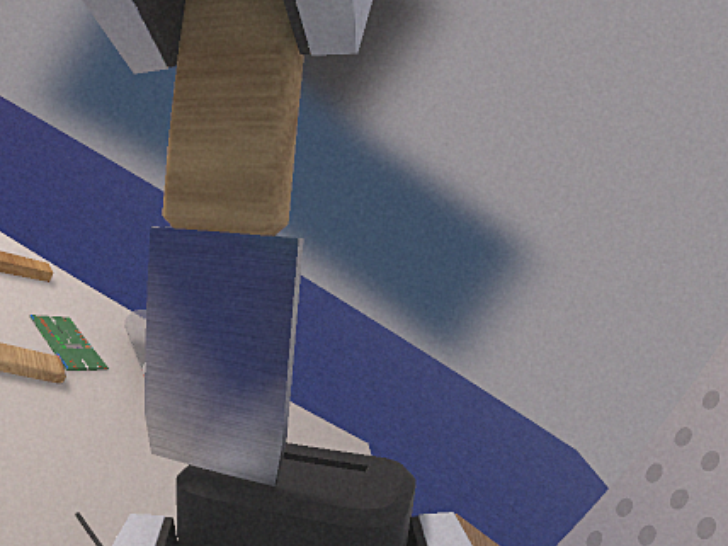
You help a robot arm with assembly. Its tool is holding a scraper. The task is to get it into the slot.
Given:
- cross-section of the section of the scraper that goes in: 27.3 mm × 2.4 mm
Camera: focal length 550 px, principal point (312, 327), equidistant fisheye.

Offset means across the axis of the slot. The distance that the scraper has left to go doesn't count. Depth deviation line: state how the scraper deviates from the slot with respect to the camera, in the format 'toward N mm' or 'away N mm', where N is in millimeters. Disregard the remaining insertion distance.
toward 11.6 mm
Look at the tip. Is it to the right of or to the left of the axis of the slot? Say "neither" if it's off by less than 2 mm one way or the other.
left
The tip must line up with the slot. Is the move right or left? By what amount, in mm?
right, 16.5 mm
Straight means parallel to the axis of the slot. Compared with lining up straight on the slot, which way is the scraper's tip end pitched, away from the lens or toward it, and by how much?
Away from the lens, 4°
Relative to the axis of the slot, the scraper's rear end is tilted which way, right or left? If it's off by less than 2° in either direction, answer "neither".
neither
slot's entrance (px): (297, 456)
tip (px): (211, 468)
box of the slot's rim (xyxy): [228, 442, 368, 471]
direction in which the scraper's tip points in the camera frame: [-0.09, 0.98, 0.19]
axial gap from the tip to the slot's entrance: 1.2 mm
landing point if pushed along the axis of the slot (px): (211, 474)
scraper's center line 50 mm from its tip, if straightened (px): (222, 187)
